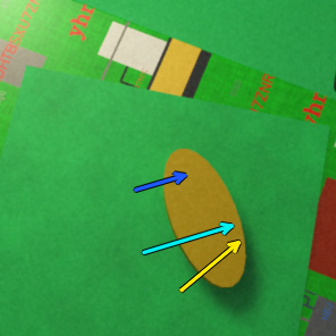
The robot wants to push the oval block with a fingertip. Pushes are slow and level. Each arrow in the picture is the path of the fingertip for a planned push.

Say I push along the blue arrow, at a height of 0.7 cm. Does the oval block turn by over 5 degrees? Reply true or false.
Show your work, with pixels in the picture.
The push goes from (135, 189) to (184, 175).
In the picture, it goes mostly right.
The center of mass is at (202, 218).
The push's line passes above the center of mass.
Pushing right, above the center of mass, turns it clockwise.
Answer: true
